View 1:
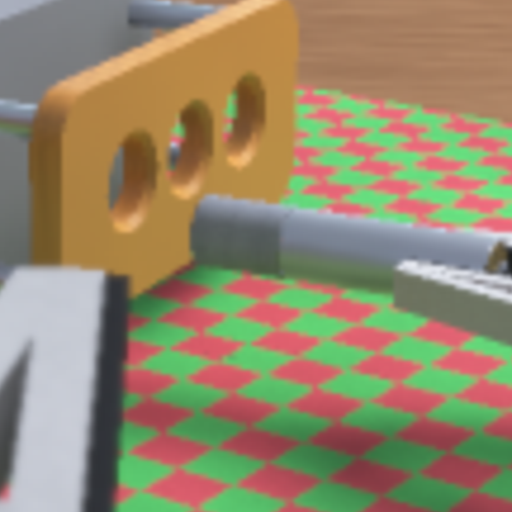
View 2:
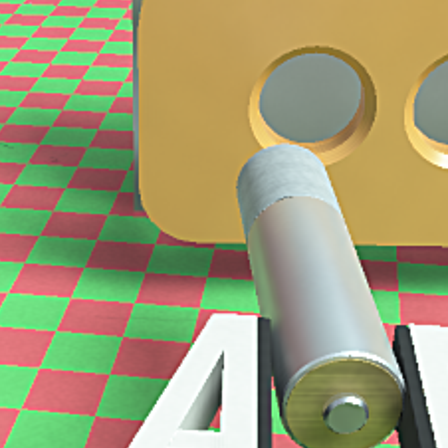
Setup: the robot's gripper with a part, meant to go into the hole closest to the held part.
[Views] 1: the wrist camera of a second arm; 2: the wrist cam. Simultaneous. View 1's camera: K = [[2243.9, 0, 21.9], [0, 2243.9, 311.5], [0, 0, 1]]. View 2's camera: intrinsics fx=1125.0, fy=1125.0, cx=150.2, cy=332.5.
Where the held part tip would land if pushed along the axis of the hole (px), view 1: [118, 215]
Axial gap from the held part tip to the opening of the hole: 13.9 mm
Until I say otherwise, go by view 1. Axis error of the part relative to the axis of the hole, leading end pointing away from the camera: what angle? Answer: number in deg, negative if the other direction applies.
-3
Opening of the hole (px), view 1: [133, 181]
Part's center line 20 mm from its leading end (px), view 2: [304, 268]
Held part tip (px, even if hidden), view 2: [281, 185]
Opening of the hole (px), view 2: [312, 108]
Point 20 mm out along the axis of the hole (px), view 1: [254, 200]
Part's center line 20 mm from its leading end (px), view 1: [331, 249]
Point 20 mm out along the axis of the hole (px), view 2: [328, 173]
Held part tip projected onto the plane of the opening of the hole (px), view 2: [274, 139]
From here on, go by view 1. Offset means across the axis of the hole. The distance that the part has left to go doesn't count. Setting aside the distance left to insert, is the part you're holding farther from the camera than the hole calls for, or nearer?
Nearer
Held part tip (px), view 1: [202, 229]
